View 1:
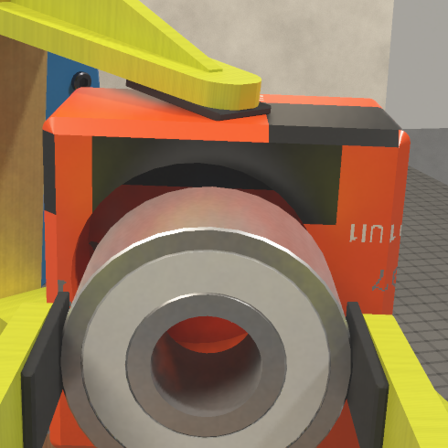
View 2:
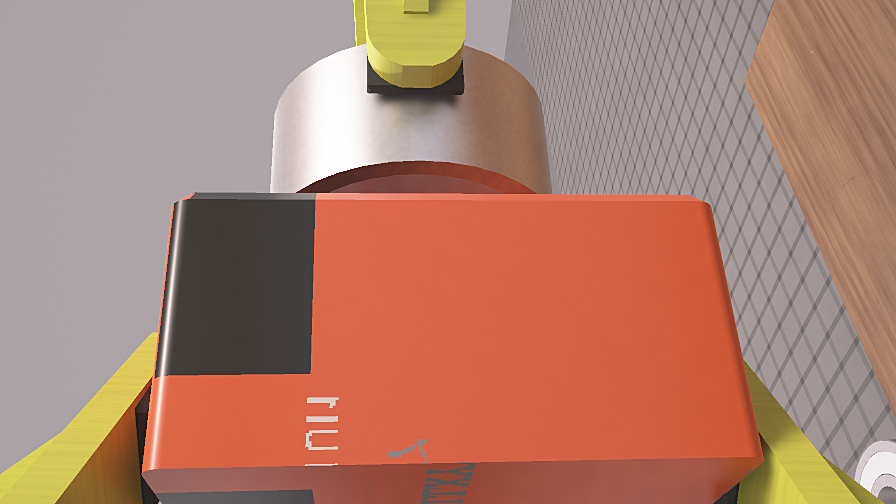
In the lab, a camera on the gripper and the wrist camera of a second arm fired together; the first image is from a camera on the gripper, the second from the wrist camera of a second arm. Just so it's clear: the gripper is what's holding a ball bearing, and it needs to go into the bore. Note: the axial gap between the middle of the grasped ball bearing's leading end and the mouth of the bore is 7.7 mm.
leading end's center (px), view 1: x=208, y=309
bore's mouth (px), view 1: x=194, y=282
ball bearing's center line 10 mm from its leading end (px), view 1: x=207, y=337
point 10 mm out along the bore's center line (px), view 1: x=193, y=307
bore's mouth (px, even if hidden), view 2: x=406, y=285
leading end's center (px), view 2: x=413, y=242
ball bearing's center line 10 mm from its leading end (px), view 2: x=411, y=180
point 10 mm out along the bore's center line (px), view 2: x=405, y=219
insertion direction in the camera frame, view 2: [0.04, 0.87, -0.49]
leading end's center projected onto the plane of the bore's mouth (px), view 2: x=414, y=293
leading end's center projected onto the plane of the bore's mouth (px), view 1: x=208, y=290
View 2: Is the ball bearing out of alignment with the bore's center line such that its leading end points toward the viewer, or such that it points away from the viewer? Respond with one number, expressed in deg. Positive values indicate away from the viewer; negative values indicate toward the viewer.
0.0
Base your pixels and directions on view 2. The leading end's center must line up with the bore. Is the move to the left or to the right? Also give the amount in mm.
left, 1 mm
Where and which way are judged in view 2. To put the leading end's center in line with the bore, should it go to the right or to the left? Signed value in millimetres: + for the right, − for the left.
-1
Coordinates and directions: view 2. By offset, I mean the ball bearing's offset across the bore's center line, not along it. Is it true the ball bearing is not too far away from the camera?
No
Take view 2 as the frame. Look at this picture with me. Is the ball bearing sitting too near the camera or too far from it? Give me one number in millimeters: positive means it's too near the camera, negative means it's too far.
-2 mm
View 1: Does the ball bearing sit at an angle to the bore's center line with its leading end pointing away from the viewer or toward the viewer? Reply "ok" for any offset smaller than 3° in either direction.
ok
